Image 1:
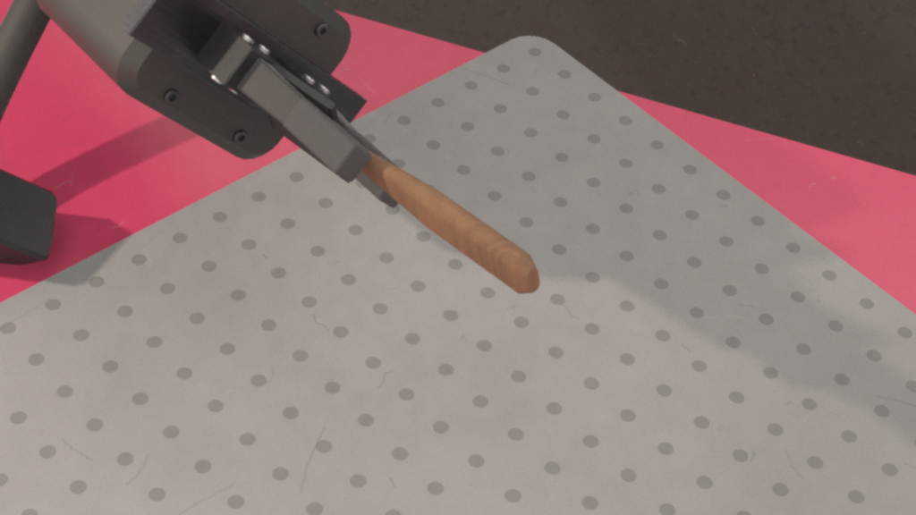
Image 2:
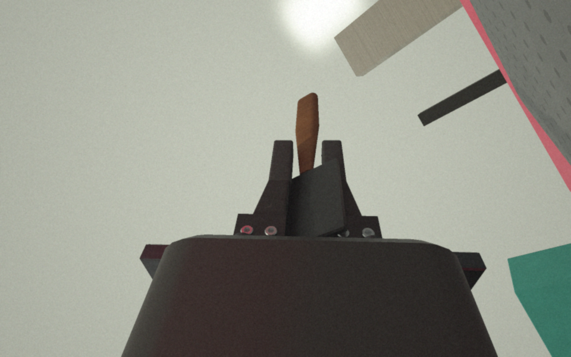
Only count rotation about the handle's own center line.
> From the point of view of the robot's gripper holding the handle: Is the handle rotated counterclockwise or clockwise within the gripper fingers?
counterclockwise
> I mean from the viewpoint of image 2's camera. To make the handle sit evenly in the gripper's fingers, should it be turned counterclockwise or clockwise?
clockwise
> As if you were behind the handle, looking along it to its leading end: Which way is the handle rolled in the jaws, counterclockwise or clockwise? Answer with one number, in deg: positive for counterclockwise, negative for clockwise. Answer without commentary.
+31
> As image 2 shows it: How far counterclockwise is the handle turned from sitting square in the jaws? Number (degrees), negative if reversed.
+31
